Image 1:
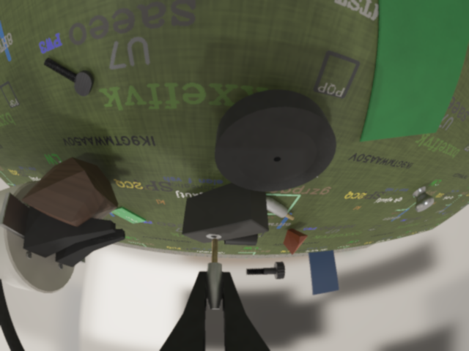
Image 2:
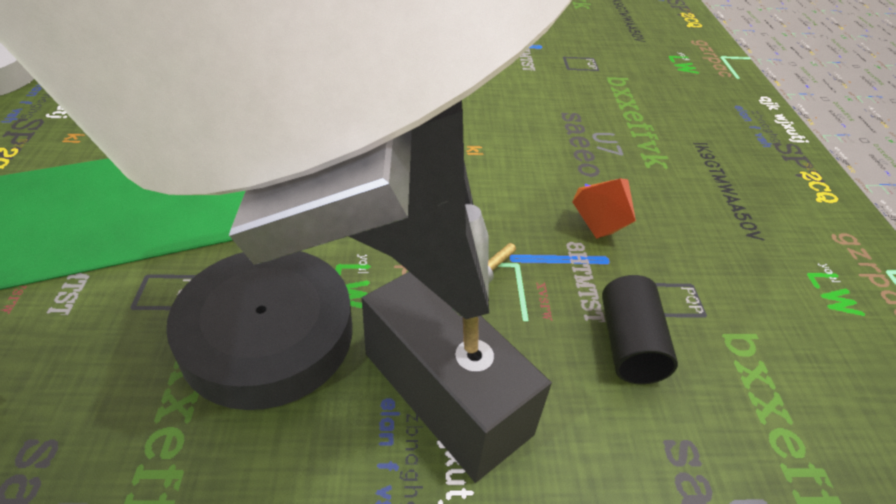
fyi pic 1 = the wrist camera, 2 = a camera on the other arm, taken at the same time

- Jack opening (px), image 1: (213, 236)
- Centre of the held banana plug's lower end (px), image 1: (214, 238)
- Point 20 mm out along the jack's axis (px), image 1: (212, 265)
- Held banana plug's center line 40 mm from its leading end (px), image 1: (214, 297)
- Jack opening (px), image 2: (474, 355)
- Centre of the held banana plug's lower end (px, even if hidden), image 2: (471, 348)
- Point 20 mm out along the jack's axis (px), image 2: (481, 307)
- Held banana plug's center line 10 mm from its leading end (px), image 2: (470, 324)
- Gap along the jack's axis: 1.9 mm
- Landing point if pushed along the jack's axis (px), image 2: (470, 352)
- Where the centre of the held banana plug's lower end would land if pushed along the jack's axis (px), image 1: (215, 236)

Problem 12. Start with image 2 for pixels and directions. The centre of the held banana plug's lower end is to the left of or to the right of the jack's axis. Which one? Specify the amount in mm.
Left, 1.2 mm

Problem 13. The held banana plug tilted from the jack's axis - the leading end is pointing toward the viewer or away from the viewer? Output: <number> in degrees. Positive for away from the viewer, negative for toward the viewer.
-1

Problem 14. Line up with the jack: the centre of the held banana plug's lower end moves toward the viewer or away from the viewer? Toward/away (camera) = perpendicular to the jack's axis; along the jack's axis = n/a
Toward

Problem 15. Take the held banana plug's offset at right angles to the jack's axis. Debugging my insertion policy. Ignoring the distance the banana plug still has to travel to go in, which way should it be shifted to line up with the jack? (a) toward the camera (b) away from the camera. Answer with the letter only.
a

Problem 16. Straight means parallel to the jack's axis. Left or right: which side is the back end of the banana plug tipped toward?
Left

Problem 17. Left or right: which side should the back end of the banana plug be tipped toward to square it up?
Right

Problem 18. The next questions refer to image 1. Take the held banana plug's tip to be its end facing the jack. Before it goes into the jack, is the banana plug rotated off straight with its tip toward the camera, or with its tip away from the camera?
It's rotated with its tip away from the camera.

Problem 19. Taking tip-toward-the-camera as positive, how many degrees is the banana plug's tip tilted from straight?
-6 degrees
